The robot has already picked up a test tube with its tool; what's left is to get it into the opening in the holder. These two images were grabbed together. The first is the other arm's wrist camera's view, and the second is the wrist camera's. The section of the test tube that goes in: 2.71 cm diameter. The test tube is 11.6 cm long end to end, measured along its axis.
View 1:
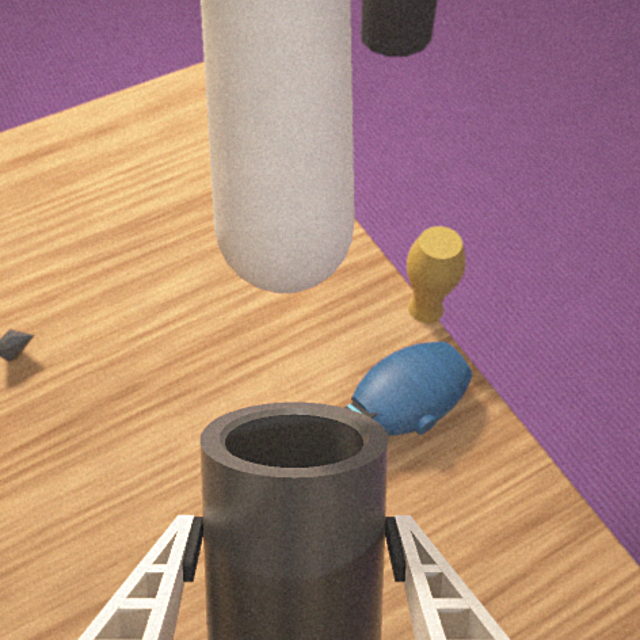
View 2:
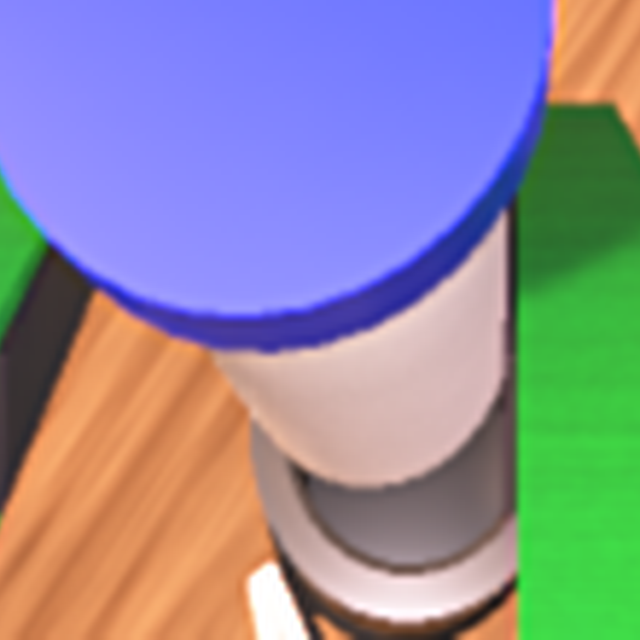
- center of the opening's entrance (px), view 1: (294, 434)
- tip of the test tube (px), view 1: (287, 291)
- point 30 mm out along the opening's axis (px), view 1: (294, 288)
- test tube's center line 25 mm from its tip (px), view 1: (282, 161)
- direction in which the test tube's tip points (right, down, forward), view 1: [0.04, 0.98, 0.20]
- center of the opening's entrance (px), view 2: (413, 414)
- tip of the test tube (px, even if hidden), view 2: (382, 343)
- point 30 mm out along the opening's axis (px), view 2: (416, 377)
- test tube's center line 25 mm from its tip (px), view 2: (367, 297)
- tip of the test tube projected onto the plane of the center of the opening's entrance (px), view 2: (383, 381)
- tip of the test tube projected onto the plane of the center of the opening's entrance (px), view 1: (287, 426)
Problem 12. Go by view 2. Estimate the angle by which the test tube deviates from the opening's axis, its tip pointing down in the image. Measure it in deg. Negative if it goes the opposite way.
1
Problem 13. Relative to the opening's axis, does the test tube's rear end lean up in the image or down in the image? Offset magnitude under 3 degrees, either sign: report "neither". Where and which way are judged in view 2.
neither
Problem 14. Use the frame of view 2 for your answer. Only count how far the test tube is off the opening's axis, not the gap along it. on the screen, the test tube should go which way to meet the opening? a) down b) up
a
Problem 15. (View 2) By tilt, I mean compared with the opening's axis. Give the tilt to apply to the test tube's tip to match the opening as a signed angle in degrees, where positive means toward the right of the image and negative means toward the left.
-3°
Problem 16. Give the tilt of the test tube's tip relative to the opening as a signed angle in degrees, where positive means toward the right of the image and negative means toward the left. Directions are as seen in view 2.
+3°
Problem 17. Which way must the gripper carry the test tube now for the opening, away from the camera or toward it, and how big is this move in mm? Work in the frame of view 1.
Toward the camera, 4.6 mm.
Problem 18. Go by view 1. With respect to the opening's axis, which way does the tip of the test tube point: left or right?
right
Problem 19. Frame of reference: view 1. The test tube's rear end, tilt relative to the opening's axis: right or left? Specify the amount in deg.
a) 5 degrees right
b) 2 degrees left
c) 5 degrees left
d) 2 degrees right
b
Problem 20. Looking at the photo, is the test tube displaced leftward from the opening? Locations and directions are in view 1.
Yes
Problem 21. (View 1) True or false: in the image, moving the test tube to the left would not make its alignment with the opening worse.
False
